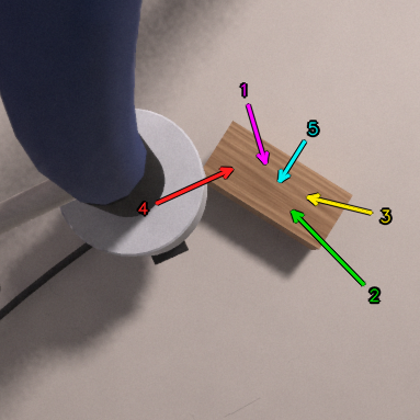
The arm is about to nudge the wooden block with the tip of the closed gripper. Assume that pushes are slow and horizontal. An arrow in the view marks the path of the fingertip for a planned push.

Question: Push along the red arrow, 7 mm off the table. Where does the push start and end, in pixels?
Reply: From (157, 203) to (231, 169)

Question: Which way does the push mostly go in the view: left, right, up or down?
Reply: right

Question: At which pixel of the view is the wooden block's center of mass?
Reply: (273, 188)

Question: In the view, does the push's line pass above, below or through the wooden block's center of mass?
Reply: Above it

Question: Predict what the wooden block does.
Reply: It slides, and turns clockwise by about 20° (seen from above).
